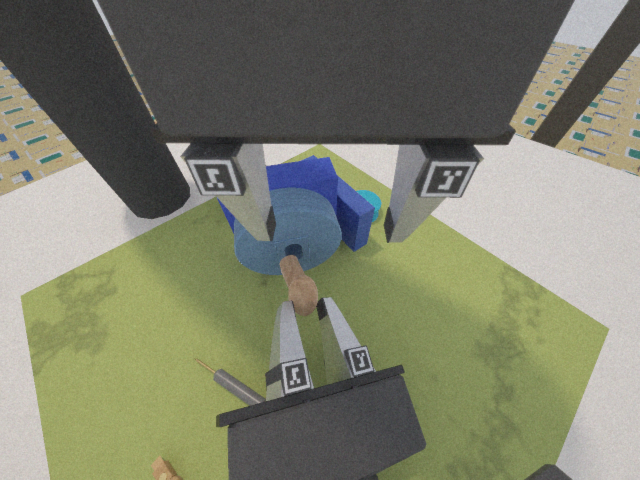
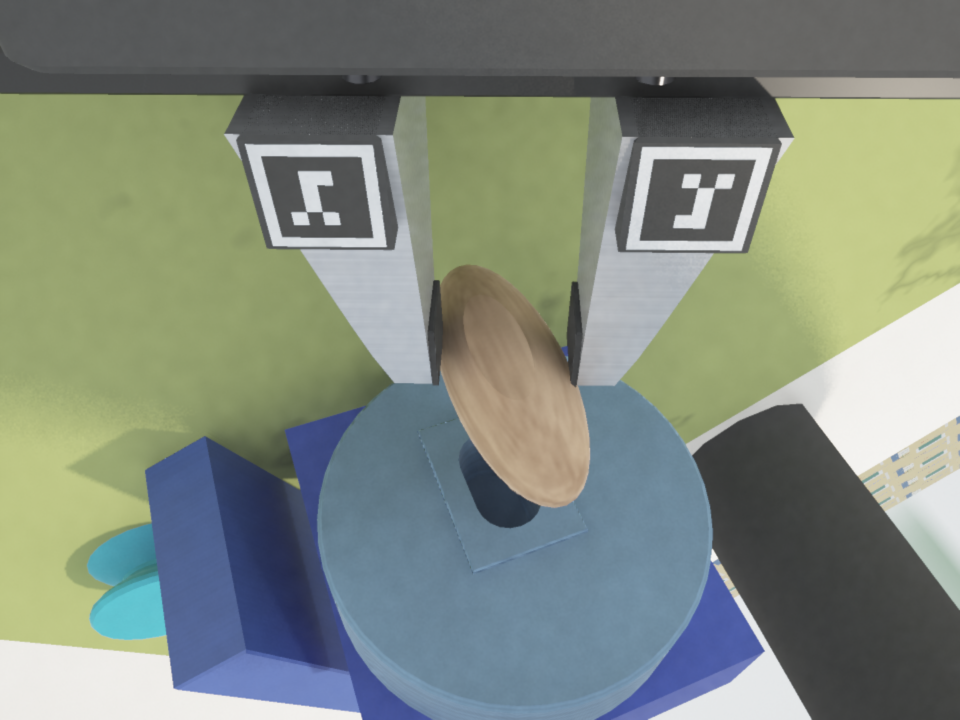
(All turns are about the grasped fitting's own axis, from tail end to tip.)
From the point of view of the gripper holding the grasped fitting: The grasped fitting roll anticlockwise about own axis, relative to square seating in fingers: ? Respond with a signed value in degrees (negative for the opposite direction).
22
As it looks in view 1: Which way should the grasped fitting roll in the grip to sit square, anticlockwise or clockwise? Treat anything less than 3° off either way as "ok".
Clockwise
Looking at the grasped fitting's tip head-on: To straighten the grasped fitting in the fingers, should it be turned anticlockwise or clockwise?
Anticlockwise
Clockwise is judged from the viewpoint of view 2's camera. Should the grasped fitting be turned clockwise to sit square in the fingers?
Yes
